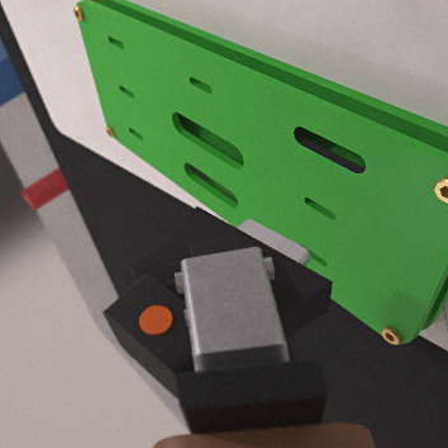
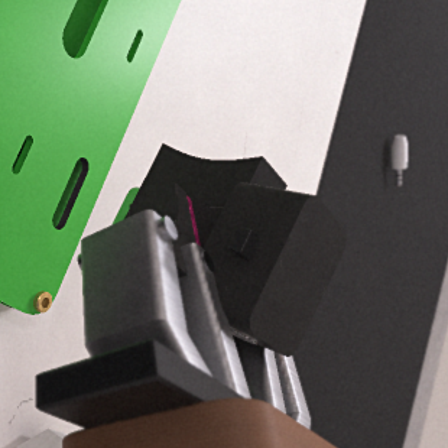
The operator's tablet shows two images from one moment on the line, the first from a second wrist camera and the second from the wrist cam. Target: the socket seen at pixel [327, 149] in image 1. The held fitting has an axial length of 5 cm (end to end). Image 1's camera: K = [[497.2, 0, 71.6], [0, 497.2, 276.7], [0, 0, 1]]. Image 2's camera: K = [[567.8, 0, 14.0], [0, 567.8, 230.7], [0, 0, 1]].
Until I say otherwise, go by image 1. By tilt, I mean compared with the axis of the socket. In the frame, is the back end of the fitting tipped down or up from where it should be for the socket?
down

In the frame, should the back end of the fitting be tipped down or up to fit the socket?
up

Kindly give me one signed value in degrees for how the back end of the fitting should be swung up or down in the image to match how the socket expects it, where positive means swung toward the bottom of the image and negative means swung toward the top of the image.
-7.3°

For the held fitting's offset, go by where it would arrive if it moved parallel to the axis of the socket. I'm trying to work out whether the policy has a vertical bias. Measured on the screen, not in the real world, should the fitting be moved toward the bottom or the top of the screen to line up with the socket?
Top

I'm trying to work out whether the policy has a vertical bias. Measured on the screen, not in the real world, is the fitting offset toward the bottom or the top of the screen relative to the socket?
Bottom

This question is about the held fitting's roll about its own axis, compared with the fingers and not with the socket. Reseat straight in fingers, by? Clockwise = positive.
+2.0°
